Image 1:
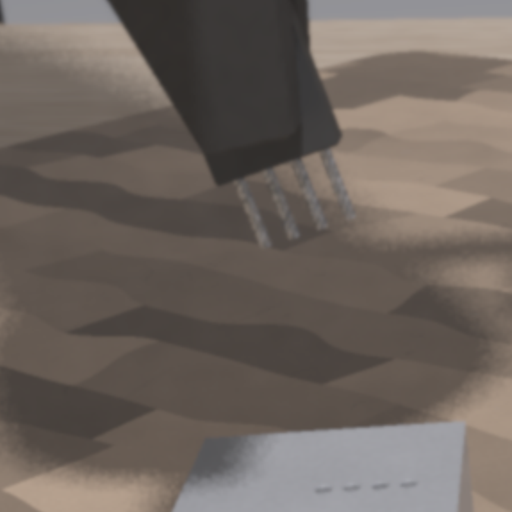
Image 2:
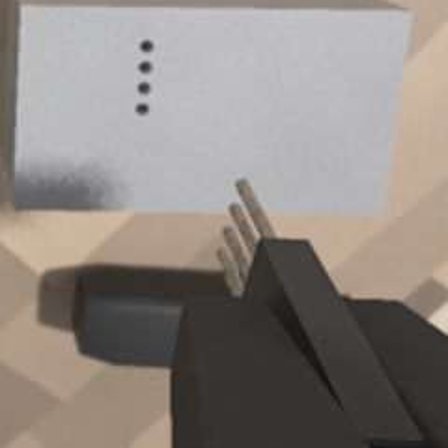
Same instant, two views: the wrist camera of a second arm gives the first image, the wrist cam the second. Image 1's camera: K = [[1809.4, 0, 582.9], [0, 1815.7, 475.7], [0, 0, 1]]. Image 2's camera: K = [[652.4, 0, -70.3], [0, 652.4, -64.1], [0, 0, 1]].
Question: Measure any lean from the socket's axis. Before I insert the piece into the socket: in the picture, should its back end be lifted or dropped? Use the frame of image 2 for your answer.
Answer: Lifted
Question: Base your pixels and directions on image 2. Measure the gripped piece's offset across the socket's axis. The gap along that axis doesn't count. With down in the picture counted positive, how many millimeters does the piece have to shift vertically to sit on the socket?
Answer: -3 mm
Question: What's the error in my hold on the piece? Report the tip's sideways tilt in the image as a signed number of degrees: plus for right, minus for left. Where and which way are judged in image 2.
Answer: 2.2°
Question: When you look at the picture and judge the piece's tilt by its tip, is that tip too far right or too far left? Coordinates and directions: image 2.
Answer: The tip is too far right.
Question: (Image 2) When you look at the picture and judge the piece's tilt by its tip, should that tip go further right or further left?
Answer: The tip should go further left.
